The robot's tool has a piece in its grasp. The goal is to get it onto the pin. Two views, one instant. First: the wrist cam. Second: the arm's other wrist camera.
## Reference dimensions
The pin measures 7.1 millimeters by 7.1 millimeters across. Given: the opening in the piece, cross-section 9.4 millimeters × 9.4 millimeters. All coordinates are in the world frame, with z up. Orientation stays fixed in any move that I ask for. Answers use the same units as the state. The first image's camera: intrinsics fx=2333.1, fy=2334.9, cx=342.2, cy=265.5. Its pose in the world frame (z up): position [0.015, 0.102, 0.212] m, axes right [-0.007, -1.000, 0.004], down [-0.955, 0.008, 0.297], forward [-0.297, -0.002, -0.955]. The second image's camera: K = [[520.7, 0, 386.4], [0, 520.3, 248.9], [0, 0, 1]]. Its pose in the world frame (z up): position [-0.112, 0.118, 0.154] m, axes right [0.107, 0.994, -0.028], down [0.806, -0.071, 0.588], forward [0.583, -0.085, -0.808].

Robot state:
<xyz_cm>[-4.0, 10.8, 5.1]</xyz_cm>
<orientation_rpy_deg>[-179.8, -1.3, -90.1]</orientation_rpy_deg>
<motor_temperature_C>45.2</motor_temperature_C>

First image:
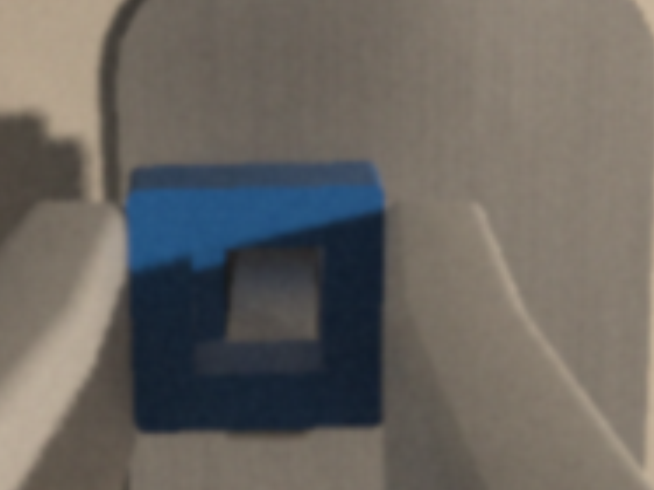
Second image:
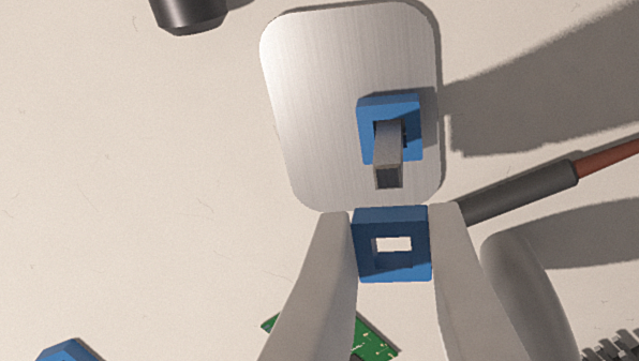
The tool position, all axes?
[-4.0, 10.8, 5.1]
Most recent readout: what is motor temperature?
45.2 C
